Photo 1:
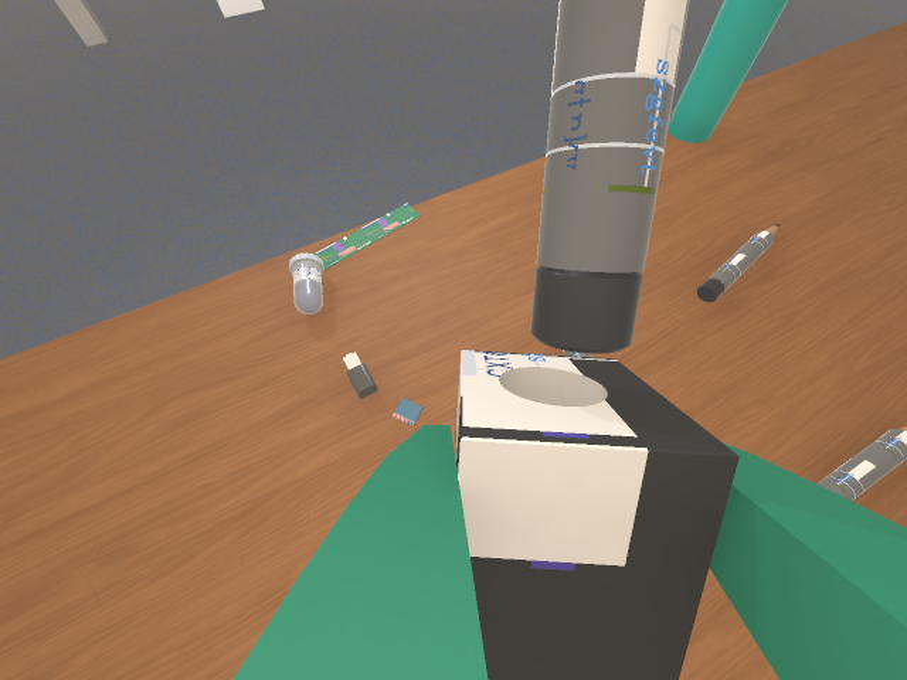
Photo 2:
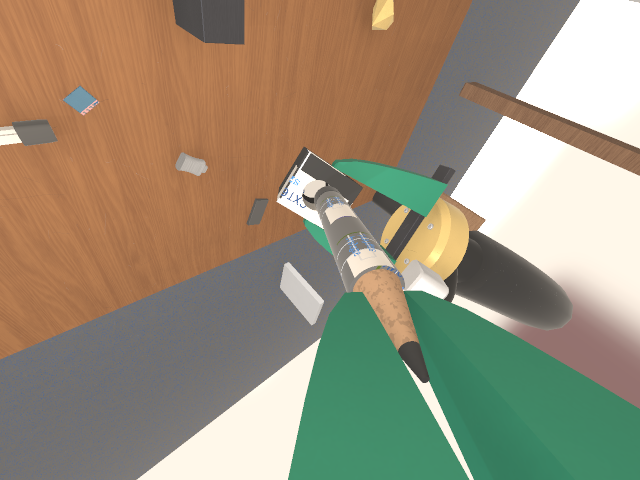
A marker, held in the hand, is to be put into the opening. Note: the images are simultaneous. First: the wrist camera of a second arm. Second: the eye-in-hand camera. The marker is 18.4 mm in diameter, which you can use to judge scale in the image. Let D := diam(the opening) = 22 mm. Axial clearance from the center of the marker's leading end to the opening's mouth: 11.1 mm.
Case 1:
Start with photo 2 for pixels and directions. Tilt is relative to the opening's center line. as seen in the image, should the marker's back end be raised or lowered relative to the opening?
it should be raised.
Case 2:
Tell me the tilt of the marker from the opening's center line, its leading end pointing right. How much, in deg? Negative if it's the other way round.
-1
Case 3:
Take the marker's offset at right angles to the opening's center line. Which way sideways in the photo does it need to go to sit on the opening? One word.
left
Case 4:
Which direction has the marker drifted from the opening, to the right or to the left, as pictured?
It has drifted to the right.
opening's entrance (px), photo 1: [551, 384]
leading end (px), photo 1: [578, 339]
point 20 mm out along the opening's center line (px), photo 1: [563, 289]
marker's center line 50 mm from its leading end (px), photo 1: [618, 28]
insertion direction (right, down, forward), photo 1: [-0.06, 0.97, 0.25]
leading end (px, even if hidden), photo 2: [327, 199]
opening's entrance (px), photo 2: [317, 195]
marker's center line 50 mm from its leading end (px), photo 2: [342, 226]
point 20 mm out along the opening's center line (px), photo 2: [320, 202]
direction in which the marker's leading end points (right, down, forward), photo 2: [-0.12, -0.40, 0.91]
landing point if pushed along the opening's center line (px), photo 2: [325, 195]
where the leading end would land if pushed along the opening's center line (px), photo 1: [571, 393]
